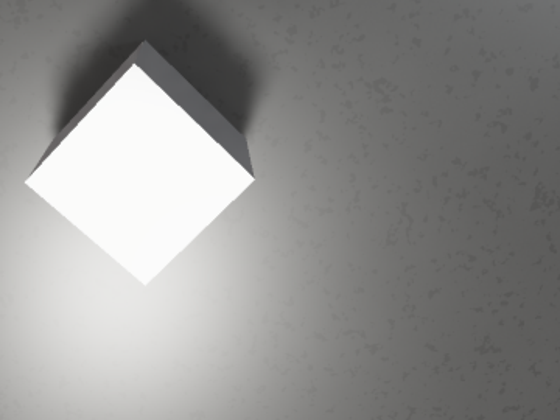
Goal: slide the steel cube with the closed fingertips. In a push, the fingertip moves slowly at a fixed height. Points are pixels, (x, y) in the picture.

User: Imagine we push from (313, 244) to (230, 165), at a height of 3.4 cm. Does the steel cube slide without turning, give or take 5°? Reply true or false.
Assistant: false
